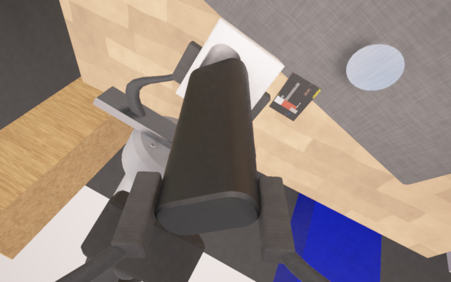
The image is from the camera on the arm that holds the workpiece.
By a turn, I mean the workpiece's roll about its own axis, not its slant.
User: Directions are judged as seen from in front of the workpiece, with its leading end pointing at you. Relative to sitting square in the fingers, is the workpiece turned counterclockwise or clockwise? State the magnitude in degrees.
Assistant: 21° clockwise

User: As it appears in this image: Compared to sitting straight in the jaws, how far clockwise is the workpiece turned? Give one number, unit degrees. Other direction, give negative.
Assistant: -21

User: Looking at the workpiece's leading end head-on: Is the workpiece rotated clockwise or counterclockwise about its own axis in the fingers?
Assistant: Clockwise
